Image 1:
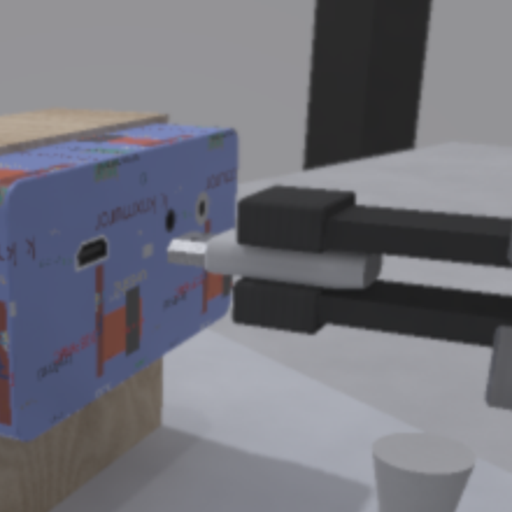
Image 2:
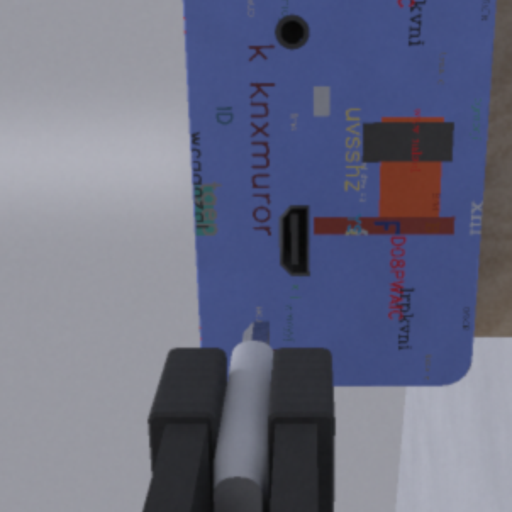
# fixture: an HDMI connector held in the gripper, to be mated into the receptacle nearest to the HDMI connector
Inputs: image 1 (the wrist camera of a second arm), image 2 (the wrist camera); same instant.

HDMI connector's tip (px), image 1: (180, 245)
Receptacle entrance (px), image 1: (92, 251)
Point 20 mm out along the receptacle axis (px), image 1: (167, 260)
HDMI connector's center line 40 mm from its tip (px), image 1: (363, 266)
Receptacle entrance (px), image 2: (294, 241)
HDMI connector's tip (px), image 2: (257, 355)
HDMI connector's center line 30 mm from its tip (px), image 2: (245, 464)
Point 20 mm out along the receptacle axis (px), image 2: (292, 283)
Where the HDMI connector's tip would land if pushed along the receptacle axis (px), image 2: (264, 286)
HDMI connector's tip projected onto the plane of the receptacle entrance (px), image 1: (70, 232)

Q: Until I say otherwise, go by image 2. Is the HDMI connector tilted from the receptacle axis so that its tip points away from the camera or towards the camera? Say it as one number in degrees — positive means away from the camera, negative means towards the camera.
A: 0

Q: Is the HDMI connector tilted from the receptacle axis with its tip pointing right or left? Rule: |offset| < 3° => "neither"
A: neither

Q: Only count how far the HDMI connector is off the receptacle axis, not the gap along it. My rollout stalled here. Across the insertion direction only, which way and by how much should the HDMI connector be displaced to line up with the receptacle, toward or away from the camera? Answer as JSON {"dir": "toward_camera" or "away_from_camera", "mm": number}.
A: {"dir": "toward_camera", "mm": 11}

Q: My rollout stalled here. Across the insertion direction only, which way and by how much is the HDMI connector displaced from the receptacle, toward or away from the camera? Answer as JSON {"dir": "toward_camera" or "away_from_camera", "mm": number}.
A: {"dir": "away_from_camera", "mm": 11}

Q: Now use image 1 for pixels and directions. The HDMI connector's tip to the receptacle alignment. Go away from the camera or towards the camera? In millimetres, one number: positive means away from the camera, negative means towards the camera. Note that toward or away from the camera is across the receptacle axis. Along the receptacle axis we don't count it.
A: 12

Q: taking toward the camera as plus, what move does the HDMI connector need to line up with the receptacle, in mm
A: -12 mm
